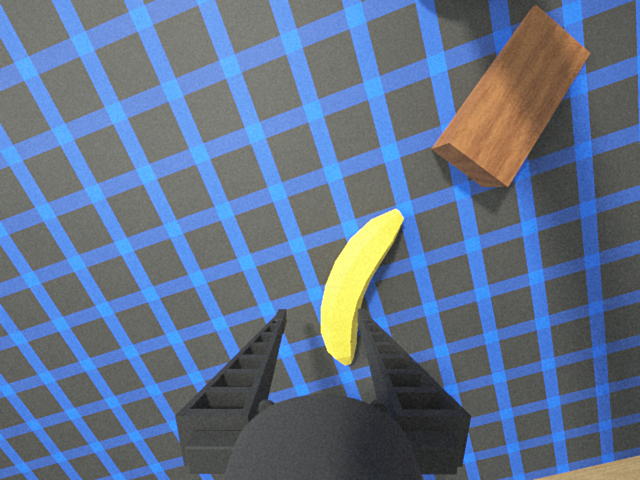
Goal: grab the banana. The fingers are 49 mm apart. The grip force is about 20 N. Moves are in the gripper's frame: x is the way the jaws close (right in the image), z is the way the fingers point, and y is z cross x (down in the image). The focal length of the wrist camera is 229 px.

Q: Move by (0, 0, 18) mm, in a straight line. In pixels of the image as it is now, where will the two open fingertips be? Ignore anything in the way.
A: (290, 302) and (353, 302)

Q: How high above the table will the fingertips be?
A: 17 mm

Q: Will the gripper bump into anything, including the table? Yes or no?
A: Yes

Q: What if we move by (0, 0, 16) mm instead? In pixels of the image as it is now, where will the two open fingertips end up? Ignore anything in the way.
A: (289, 303) and (354, 303)

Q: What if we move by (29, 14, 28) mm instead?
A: (327, 312) and (386, 312)
